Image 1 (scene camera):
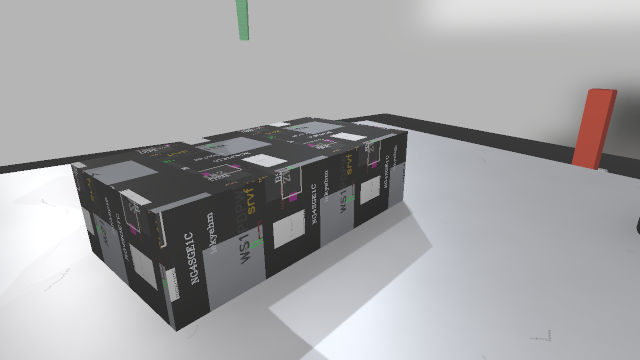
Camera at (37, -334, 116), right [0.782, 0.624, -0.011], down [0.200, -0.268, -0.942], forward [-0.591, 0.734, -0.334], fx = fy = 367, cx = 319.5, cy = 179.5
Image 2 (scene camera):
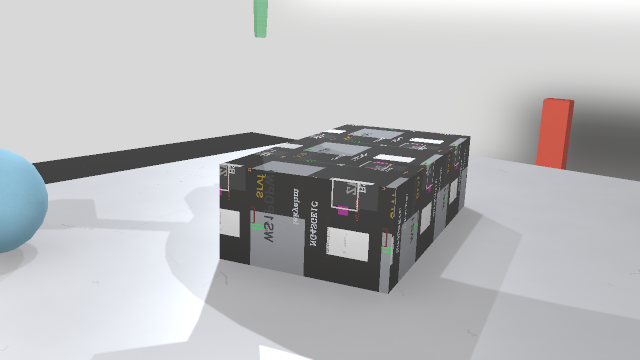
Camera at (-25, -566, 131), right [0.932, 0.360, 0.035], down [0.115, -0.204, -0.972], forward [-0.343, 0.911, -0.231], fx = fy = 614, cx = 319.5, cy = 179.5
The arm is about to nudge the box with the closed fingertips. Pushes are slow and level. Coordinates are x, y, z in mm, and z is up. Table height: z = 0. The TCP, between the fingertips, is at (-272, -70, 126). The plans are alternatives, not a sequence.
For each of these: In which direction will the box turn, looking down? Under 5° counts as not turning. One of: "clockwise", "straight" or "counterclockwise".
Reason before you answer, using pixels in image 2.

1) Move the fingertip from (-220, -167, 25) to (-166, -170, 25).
Center of mass: (363, 188)
Path: (263, 178) to (329, 187)
Looking along the push, its line passes 1 mm left of the center of mass.
That leaves almost no lever to turn it.
Answer: straight

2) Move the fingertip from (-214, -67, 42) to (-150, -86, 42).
Center of mass: (363, 188)
Path: (319, 137) to (384, 147)
Looking along the push, its line passes 80 mm left of the center of mass.
Pushing on the left turns it clockwise.
Answer: clockwise

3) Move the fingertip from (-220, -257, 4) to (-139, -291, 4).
Center of mass: (363, 188)
Path: (196, 241) to (296, 284)
Looking along the push, its line passes 109 mm right of the center of mass.
Pushing on the right turns it counterclockwise.
Answer: counterclockwise
